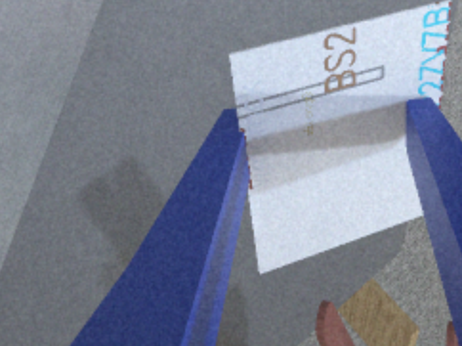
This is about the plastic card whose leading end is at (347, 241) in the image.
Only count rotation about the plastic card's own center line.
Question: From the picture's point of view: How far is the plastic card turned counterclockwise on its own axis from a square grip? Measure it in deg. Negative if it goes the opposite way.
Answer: 15.8
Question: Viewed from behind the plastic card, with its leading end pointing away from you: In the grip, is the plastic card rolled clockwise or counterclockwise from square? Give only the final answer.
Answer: Counterclockwise
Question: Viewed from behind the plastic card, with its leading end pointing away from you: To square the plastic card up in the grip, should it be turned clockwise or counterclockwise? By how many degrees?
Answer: Clockwise, 15.8°
